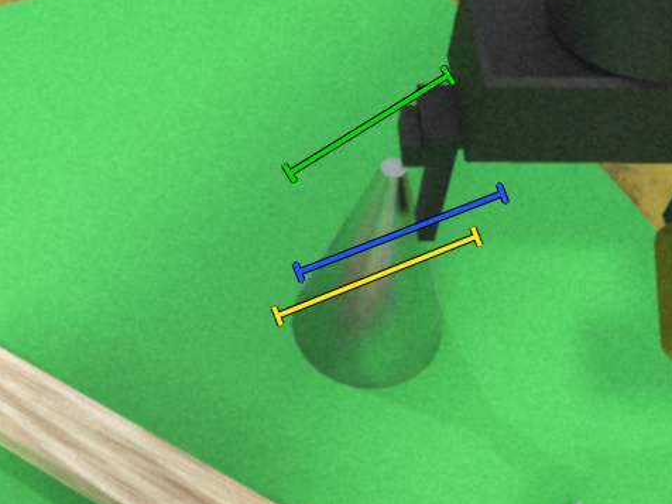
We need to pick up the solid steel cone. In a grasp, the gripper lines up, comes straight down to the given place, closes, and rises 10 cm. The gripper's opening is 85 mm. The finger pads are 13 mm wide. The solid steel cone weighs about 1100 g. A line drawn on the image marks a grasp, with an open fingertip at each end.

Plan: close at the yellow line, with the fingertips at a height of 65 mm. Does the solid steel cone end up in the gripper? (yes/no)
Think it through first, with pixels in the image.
Open fingertips: [277, 315] and [476, 236]
Way in: clear.
The fingers overlap it by 16 mm from their tips.
They only catch its edge, so the first finger pushes it aside.
Answer: no
